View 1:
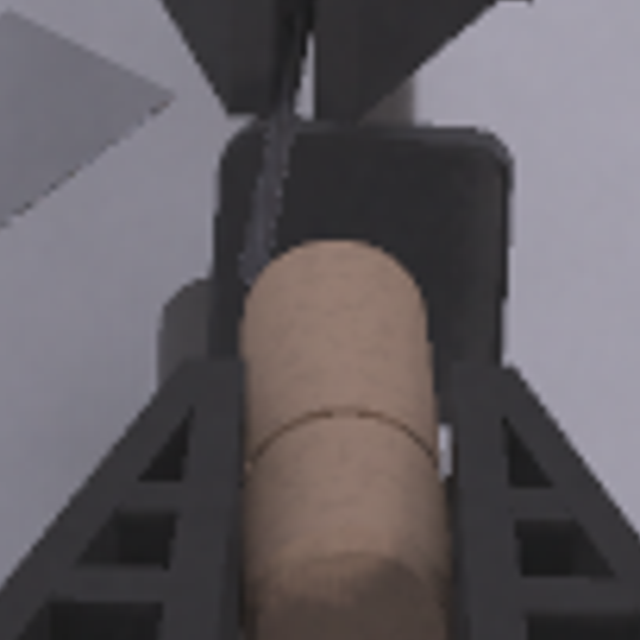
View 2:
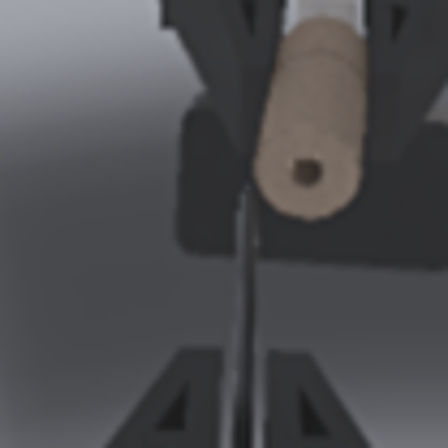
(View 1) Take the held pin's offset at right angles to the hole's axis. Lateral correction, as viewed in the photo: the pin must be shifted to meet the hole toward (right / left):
Right
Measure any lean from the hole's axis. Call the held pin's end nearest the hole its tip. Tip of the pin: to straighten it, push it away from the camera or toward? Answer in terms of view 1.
Away
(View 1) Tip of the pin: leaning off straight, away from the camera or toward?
Toward
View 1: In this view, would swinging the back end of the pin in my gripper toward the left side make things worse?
No
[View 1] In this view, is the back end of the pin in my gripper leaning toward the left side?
No
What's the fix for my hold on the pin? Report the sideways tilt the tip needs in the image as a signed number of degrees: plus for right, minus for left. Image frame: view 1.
5°
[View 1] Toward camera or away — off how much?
4.4 mm away from the camera.
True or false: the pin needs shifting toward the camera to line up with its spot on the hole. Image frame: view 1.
True
